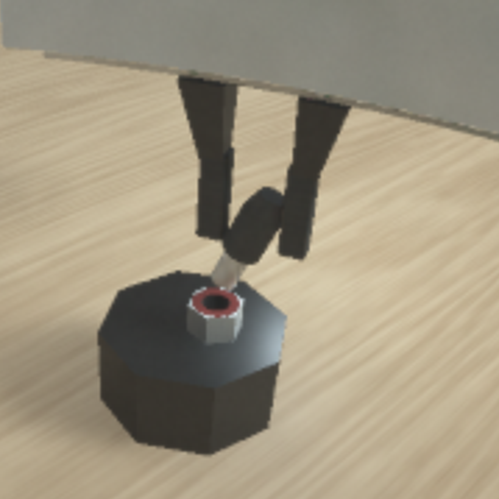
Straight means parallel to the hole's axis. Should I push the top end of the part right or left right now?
Left

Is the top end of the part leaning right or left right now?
Right

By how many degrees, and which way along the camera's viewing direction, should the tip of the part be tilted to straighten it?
6° toward the camera

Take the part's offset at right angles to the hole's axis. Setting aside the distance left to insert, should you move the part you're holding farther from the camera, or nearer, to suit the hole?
Nearer

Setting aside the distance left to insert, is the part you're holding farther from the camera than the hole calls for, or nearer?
Farther

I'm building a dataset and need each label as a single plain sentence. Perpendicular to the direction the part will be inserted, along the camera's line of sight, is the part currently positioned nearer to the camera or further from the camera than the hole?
It is positioned further from the camera.
